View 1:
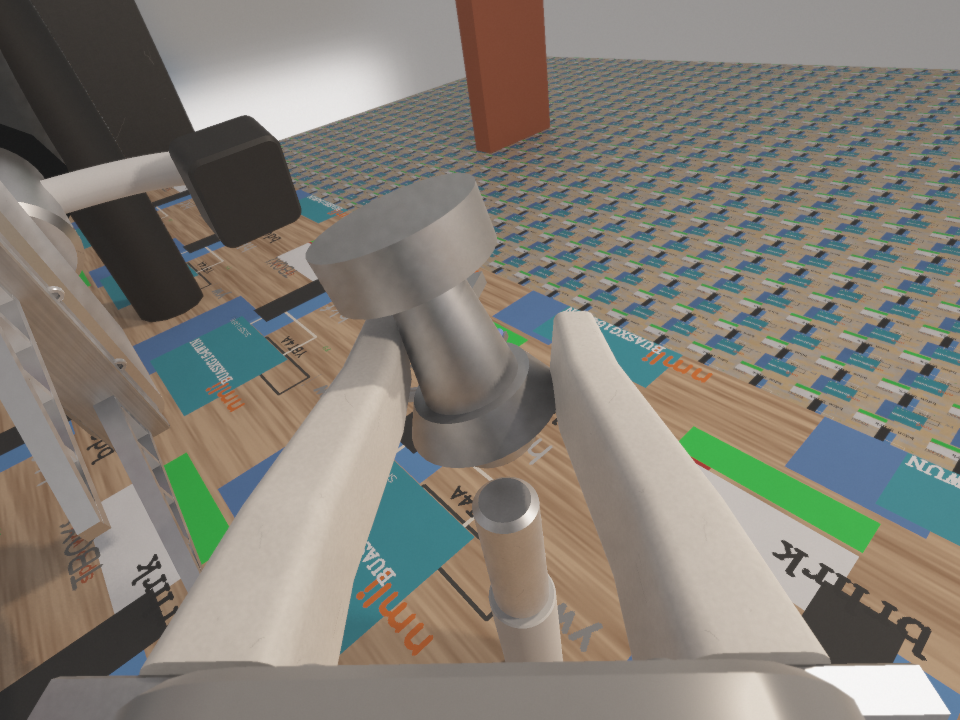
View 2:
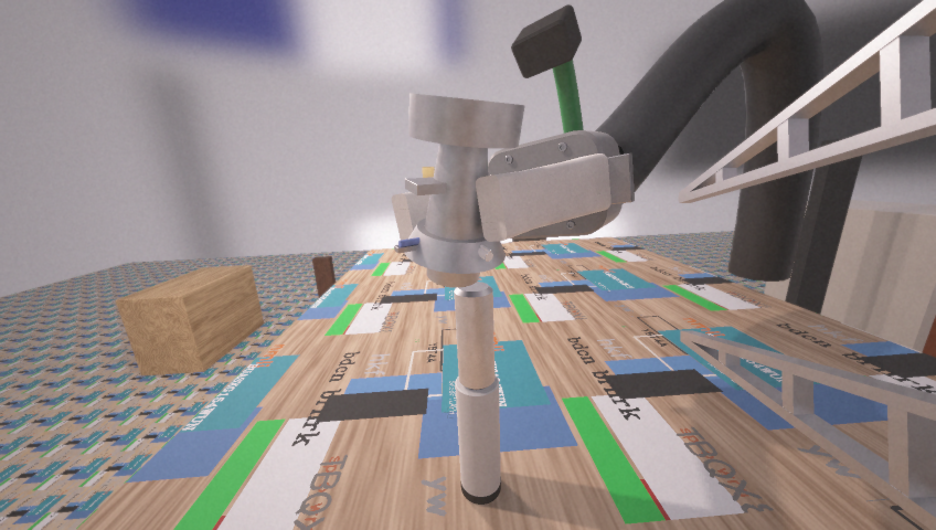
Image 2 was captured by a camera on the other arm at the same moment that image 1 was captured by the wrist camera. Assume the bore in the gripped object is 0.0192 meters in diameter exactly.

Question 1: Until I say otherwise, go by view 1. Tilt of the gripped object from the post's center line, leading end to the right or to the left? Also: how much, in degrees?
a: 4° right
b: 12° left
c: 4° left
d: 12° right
d
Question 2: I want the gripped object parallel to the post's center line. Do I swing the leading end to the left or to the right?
left
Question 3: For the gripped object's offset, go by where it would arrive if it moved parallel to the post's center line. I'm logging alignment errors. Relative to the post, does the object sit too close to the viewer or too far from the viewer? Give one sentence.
It sits too far from the viewer.
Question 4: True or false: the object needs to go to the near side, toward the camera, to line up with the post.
True
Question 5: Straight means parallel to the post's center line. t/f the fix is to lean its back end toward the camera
true
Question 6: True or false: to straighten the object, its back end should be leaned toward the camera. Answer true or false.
true
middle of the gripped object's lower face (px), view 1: (498, 437)
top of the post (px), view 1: (504, 499)
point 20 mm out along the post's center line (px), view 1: (495, 450)
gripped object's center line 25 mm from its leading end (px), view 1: (465, 369)
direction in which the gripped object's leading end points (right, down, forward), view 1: [0.36, 0.77, 0.53]
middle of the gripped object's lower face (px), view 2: (453, 274)
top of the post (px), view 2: (473, 286)
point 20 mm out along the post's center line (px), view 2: (471, 244)
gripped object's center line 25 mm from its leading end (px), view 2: (457, 219)
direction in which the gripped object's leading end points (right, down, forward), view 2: [-0.09, 0.89, 0.45]
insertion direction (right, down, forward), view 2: [0.04, 0.96, 0.26]
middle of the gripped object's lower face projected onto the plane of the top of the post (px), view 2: (454, 295)
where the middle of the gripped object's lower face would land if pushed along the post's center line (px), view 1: (502, 459)
